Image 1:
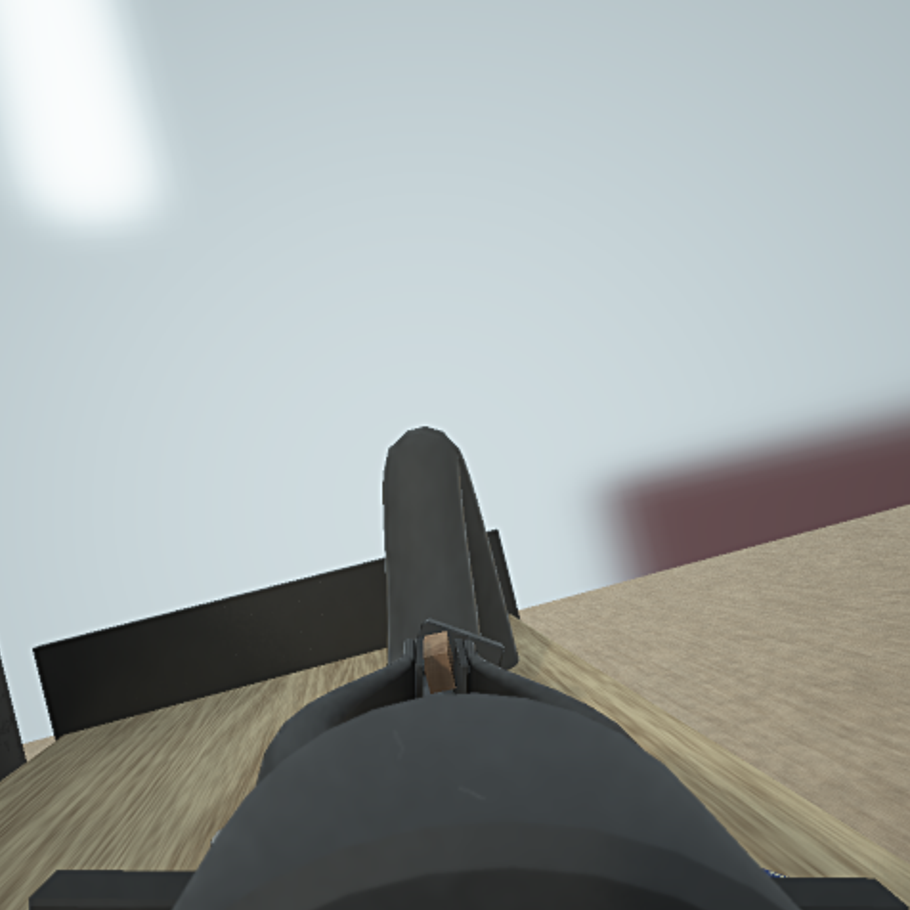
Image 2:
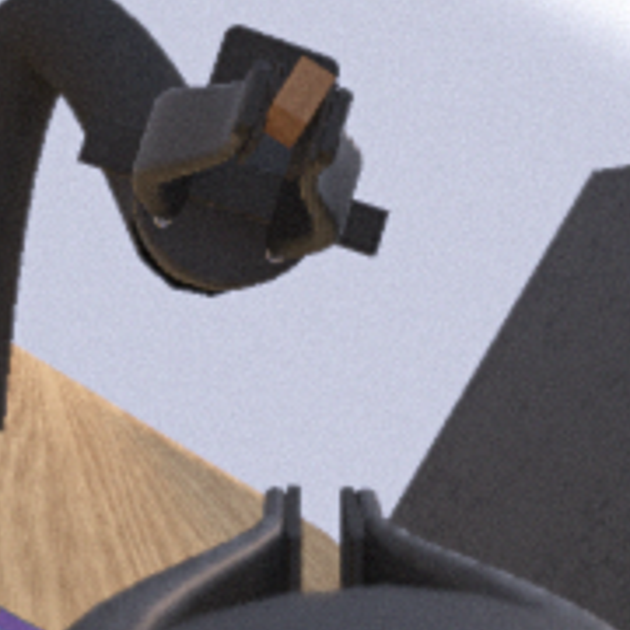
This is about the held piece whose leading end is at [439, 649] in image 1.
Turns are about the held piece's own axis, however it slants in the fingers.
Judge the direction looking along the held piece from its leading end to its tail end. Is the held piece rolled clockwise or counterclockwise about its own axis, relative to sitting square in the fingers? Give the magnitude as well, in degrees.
clockwise, 15°
